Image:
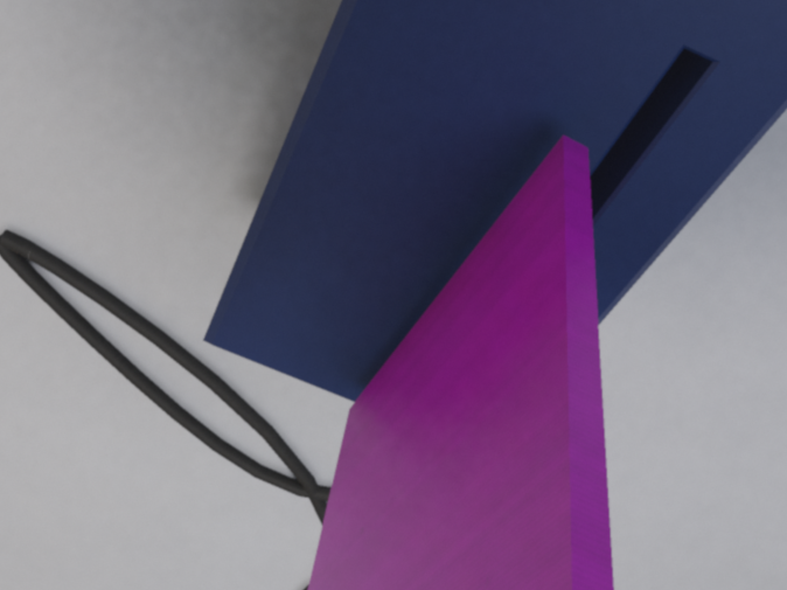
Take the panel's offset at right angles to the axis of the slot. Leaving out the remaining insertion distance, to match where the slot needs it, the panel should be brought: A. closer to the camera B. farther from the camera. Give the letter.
A
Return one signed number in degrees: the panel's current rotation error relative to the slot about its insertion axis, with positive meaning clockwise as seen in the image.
4
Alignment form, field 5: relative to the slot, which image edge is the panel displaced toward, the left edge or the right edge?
Left edge
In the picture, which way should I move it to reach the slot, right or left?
right
